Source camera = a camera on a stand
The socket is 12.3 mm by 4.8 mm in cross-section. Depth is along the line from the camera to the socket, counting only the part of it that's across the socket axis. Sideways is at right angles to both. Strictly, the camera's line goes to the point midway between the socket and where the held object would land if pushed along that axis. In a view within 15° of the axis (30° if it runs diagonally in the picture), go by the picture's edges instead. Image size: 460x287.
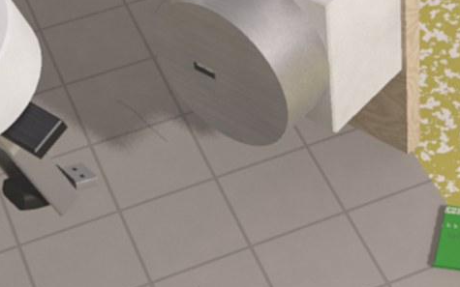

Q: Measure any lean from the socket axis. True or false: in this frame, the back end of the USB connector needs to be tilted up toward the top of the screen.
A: False

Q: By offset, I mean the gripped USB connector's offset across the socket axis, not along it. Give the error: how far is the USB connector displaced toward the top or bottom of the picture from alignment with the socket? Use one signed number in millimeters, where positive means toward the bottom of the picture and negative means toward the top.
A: +1.8 mm

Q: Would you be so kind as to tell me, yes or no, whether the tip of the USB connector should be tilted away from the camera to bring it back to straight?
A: No

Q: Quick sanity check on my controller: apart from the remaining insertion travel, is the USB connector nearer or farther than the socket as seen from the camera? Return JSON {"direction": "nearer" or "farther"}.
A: {"direction": "farther"}

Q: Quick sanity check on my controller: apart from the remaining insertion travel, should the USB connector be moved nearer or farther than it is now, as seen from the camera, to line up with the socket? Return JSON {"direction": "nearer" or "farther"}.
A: {"direction": "nearer"}
